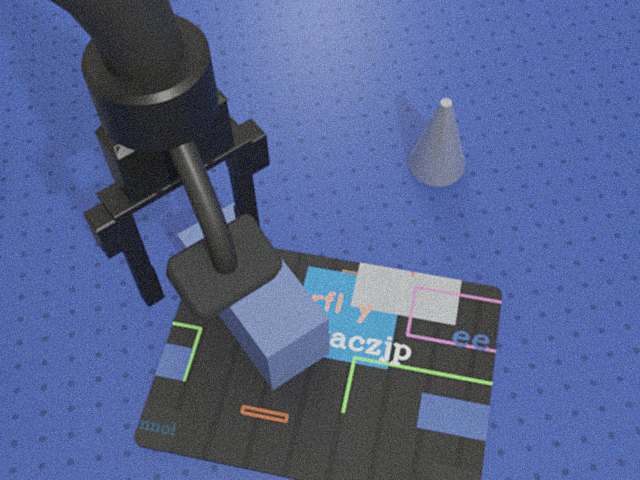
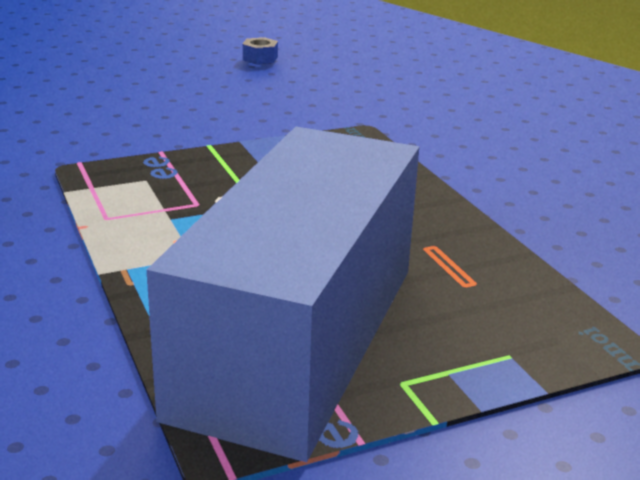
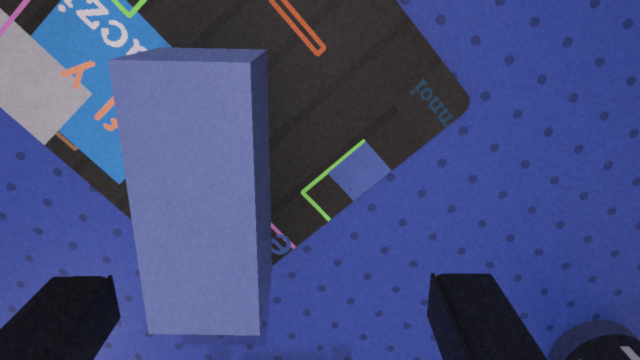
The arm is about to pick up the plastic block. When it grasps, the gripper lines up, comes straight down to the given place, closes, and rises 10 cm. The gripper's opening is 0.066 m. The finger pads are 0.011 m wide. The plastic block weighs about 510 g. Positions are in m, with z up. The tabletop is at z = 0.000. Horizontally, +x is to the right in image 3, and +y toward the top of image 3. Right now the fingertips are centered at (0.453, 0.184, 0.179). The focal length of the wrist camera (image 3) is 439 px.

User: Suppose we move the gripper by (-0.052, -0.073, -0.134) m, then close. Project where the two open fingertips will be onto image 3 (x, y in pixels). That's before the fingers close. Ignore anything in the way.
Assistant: (148, 260) and (267, 259)

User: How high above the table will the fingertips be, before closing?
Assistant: 0.045 m

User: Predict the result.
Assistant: It's held firmly, and lifts cleanly.
